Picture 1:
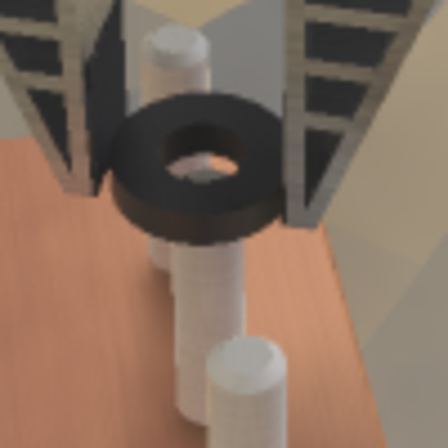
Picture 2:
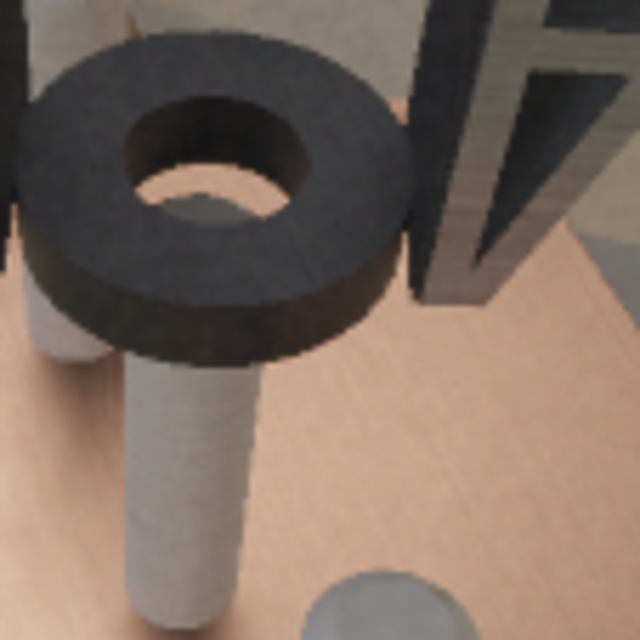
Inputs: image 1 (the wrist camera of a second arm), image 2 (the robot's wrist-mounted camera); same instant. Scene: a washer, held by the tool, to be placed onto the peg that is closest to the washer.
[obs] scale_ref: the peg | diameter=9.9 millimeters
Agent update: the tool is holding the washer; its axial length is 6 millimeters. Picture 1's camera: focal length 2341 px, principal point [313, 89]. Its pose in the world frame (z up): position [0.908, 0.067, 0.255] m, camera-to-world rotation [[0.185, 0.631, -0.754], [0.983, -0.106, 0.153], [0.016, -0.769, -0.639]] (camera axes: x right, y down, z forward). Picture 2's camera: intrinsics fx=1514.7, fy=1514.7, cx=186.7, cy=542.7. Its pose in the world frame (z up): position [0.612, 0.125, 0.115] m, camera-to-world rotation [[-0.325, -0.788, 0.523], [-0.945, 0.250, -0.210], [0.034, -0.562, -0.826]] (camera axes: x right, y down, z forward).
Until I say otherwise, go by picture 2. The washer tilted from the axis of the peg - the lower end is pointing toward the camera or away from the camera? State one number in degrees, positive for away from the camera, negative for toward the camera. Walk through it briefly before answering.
Lower end at [210, 225]
10 mm back along its center line: [218, 100]
If it were straight, that would be at [218, 100]
The difference has a component of 0.1 px toward the camera
At about 11.23 px/mm, that's 0.1 / 11.23 = 0.0 mm
Its top leans asin(0.0 / 10) = 0° that way
=> 0
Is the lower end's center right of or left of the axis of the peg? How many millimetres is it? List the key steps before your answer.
Lower end at [210, 225], peg at [201, 228]
Gap along the axis ≈ 0.2 mm
Pushed straight on, it lands at [210, 227]
Its miss has a component of 9.2 px right
Scale that way ≈ 15.53 px/mm
Offset = 9.2 / 15.53 = 0.6 mm
=> right, 0.6 mm
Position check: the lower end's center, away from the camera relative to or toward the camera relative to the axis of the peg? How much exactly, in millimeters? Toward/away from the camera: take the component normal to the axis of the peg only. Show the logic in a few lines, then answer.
Picture 2: lower end at [210, 225], peg at [201, 228]
Picture 1: lower end at [203, 183], peg at [207, 184]
Let g be the gap along the axis, d the offset away from picture 2's camera, and s the offset to the right in picture 2
s ≈ 0.6 mm
In picture 2 it looks 0.2 mm out along the axis: 0.72 g + 0.69 d = 0.2
In picture 1 it looks 0.1 mm out along the axis: 0.74 g - 0.65 d + 0.16 s = 0.1
Solving: g = 0.1 mm, d = 0.1 mm
=> away, 0.1 mm
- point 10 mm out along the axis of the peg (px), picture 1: [206, 127]
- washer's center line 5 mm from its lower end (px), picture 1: [202, 155]
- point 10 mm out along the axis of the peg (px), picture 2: [208, 103]
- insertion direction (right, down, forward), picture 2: [-0.03, 0.56, 0.83]
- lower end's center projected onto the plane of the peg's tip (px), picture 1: [203, 184]
